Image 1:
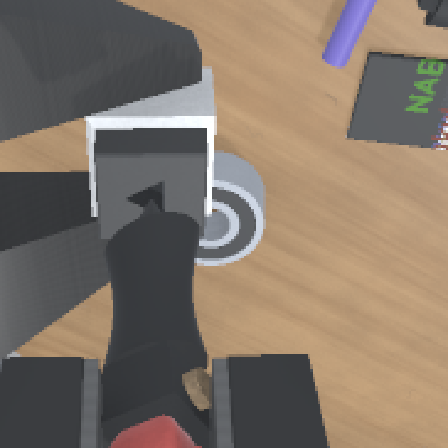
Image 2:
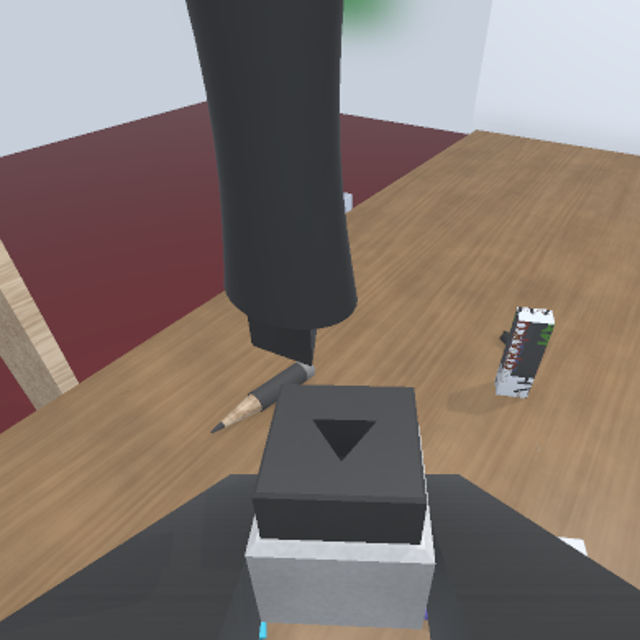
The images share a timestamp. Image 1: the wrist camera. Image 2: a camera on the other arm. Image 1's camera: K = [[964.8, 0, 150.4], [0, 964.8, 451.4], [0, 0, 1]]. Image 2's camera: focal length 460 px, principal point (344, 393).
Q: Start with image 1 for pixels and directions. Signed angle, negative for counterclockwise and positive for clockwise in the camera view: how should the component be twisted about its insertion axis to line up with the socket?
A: 32°

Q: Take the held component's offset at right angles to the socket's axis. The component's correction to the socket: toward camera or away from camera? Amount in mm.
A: Away from camera, 4.7 mm.

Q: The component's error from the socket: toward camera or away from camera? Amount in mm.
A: Toward camera, 4.7 mm.

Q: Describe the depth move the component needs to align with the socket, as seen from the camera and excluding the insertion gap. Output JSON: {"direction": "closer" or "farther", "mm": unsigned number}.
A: {"direction": "farther", "mm": 4.7}
